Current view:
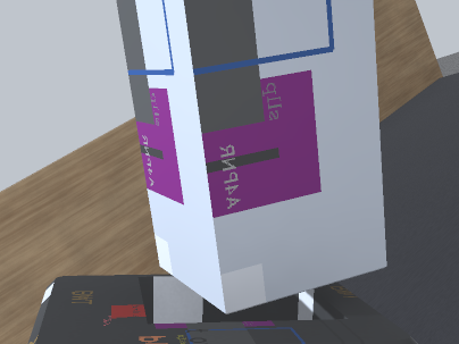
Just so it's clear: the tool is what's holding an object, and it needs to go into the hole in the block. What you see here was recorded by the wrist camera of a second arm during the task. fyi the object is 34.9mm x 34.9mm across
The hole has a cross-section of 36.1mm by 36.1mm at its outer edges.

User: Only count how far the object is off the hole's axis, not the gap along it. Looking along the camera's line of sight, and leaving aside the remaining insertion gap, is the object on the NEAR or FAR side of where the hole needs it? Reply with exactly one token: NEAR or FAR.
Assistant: FAR
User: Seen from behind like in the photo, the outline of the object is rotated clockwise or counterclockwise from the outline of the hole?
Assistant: counterclockwise
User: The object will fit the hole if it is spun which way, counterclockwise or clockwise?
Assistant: clockwise
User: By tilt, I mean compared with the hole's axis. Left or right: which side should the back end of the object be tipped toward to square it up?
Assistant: Right
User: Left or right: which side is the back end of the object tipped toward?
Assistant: Left
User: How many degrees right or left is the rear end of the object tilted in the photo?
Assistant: 8.1° left.
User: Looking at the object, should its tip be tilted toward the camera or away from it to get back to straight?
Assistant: toward
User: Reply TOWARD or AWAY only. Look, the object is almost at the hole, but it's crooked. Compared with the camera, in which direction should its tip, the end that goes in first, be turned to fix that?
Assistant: TOWARD
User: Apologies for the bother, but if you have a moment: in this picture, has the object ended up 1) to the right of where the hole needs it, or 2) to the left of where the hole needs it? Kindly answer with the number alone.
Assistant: 1
